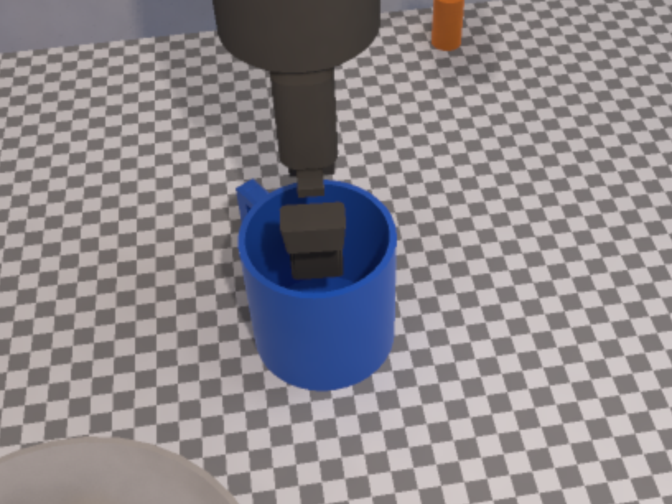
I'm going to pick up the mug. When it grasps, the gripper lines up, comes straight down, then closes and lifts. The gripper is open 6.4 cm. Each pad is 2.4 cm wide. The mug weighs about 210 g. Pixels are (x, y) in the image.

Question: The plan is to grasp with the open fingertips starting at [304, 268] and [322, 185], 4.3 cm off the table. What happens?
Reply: It's held firmly, and lifts cleanly.
